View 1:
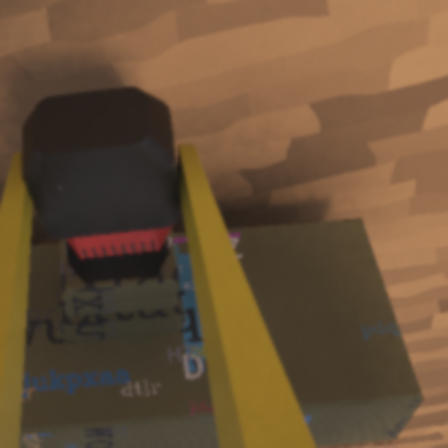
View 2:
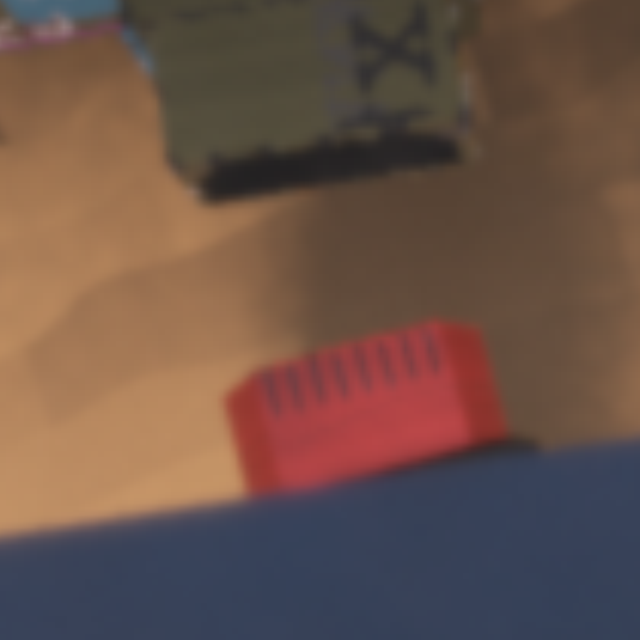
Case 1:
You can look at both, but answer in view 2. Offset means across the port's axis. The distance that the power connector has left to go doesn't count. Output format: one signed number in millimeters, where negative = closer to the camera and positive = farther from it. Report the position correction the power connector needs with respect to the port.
5

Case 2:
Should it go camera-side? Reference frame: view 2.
No.

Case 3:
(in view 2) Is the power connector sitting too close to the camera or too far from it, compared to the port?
Too close

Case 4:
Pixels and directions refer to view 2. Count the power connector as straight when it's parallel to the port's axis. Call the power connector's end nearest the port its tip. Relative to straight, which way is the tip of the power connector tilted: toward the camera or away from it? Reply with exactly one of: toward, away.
away

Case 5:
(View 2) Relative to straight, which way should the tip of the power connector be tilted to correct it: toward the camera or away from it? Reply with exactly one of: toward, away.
toward

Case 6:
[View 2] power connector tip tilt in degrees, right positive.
-6

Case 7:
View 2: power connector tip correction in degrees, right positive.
6
